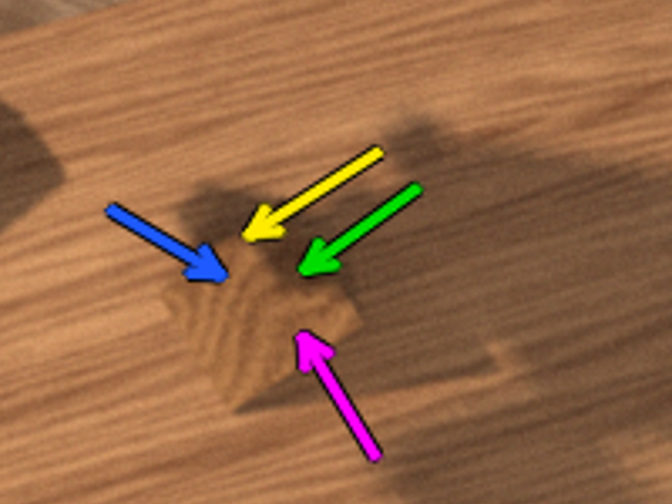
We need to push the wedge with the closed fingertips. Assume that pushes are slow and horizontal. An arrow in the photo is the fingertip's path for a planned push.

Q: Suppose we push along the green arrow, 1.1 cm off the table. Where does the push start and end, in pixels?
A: From (416, 189) to (305, 269)

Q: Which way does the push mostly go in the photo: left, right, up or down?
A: left

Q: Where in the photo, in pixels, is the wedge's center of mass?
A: (277, 295)

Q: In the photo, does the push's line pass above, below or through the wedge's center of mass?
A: Through it

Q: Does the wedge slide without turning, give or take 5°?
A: Yes
